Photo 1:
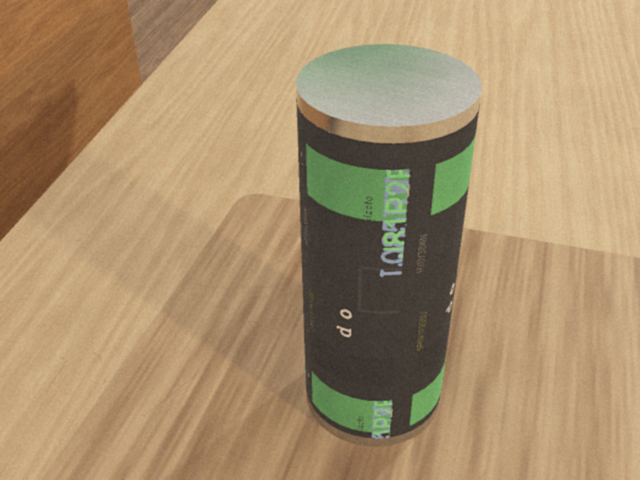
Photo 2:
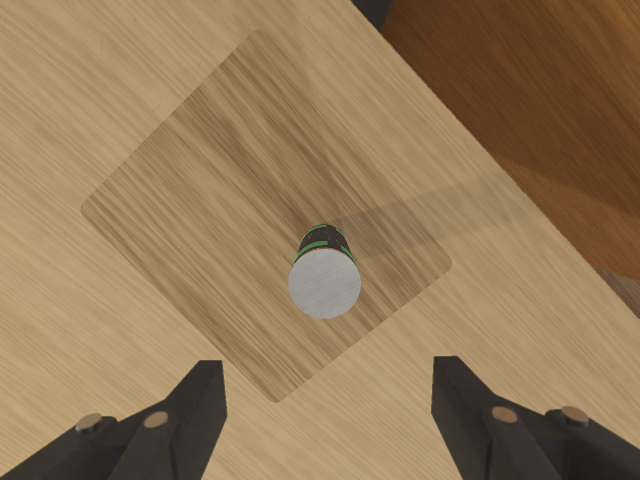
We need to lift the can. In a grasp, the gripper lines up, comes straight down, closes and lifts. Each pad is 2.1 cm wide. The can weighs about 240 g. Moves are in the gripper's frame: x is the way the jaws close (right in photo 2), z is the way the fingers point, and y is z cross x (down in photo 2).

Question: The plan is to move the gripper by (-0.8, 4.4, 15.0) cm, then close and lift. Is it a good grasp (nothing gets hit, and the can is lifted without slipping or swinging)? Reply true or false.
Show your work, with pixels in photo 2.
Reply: Open fingertips: (277, 314) and (356, 313)
Their height above the table: 10.7 cm
Way in: clear.
The fingers overlap it by 2.7 cm from their tips.
They only catch its edge, so the first finger pushes it aside.
Answer: false

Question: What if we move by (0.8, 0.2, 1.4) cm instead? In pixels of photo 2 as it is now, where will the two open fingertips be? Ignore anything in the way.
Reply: (258, 367) and (439, 364)

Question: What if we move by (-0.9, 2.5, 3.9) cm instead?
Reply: (238, 380) and (379, 378)

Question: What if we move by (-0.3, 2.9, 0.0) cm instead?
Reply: (224, 466) and (420, 463)

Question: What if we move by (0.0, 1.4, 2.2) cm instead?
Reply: (245, 383) and (410, 380)

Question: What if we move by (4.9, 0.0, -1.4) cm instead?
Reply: (387, 422) and (634, 418)

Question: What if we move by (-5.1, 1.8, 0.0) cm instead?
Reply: (78, 438) and (276, 435)

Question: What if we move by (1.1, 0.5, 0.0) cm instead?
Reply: (259, 401) and (465, 398)
